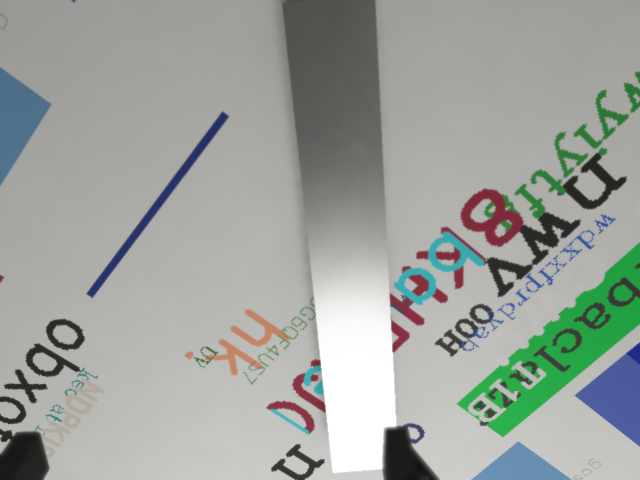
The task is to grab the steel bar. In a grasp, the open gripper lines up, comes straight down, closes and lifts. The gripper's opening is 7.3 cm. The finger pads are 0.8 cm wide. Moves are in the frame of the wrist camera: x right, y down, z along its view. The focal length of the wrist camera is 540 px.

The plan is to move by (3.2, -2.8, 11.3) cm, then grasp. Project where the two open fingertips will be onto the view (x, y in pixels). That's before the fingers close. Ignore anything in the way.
(255, 280) and (425, 278)

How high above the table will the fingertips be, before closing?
0.7 cm

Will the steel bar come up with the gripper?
Yes.

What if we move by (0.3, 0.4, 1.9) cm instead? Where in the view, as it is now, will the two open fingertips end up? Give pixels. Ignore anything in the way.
(96, 437) and (385, 432)

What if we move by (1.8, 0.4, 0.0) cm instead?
(126, 469) and (462, 464)

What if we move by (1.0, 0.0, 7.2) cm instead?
(179, 369) and (386, 366)
